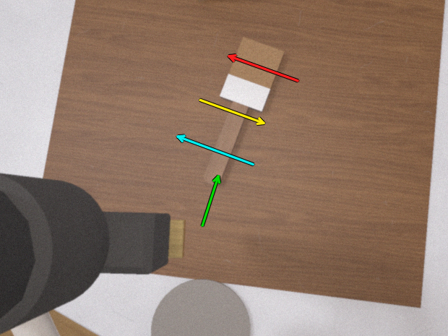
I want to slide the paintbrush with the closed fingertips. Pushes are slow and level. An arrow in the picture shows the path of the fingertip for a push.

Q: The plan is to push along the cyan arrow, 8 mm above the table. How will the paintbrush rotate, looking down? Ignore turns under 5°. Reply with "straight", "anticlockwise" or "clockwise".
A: clockwise
